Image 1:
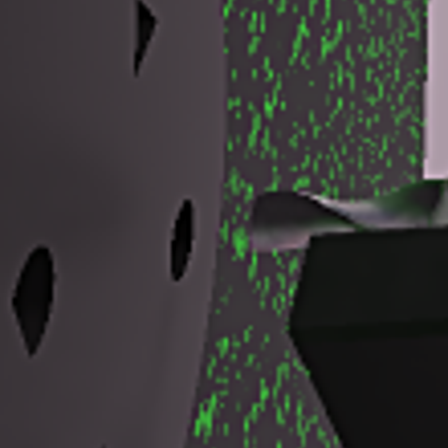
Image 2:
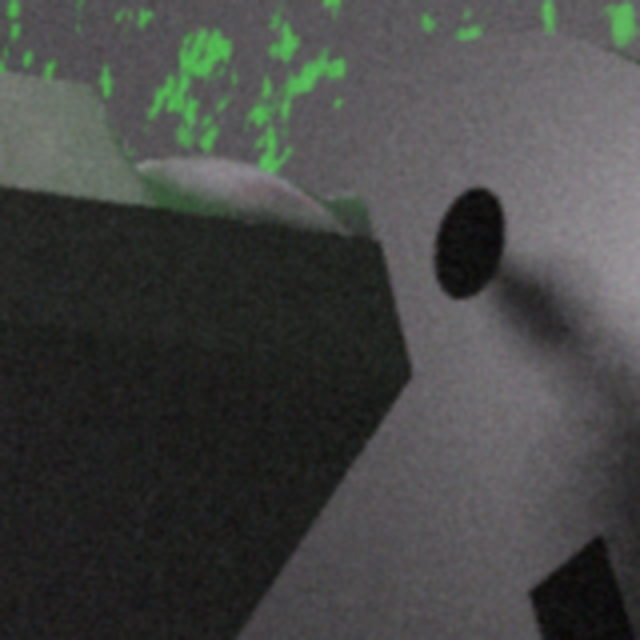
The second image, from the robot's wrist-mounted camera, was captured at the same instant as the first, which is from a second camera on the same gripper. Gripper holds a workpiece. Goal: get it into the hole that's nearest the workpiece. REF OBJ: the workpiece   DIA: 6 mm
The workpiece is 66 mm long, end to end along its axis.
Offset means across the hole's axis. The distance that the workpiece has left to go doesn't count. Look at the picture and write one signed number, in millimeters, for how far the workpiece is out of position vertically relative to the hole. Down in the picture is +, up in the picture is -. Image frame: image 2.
+0.9 mm
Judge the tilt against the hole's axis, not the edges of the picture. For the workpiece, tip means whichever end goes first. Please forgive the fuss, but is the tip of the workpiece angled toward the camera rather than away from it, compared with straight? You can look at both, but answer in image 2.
Yes
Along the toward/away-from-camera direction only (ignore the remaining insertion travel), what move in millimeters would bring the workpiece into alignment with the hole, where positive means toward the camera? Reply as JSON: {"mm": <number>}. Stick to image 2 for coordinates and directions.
{"mm": 2.4}
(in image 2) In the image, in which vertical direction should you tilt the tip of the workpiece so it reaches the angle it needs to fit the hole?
Down
